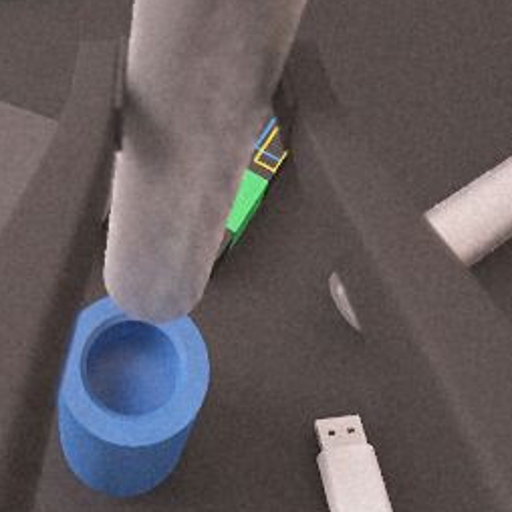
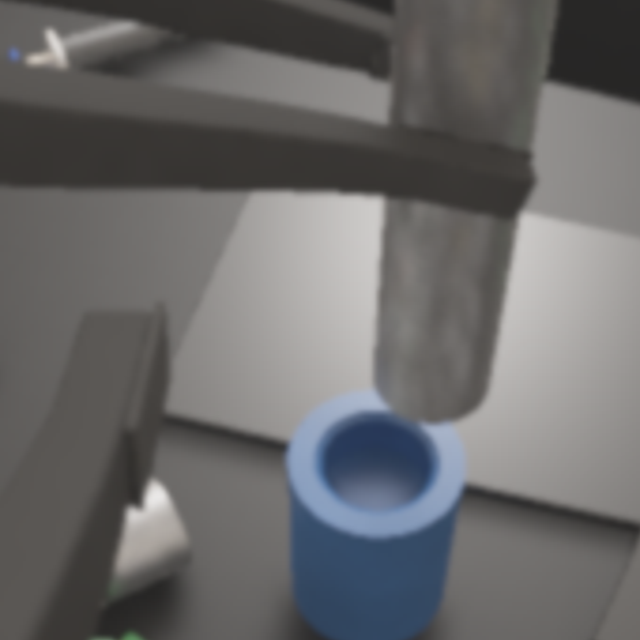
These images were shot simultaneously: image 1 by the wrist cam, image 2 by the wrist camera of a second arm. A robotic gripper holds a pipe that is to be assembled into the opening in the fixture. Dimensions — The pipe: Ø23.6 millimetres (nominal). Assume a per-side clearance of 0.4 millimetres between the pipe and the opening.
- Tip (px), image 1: [154, 273]
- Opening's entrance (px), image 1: [134, 363]
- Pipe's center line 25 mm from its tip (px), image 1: [167, 218]
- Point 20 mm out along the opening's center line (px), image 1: [139, 332]
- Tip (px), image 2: [431, 376]
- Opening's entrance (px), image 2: [377, 460]
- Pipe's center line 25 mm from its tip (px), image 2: [441, 293]
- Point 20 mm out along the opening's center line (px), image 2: [381, 404]
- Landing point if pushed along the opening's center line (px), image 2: [420, 467]
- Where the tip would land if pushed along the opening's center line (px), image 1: [144, 329]

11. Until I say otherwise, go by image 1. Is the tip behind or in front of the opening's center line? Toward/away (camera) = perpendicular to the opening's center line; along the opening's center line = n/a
Behind

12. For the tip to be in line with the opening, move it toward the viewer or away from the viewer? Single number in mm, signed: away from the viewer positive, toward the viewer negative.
-9

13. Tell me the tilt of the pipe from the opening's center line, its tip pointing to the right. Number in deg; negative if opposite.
-1

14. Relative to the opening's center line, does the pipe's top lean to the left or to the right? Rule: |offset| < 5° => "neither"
neither

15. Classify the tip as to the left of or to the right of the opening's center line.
Right

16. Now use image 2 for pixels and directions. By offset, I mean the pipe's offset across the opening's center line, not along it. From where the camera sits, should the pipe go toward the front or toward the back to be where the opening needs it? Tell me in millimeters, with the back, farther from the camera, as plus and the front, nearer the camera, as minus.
+1 mm

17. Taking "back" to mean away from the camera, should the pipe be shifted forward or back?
back
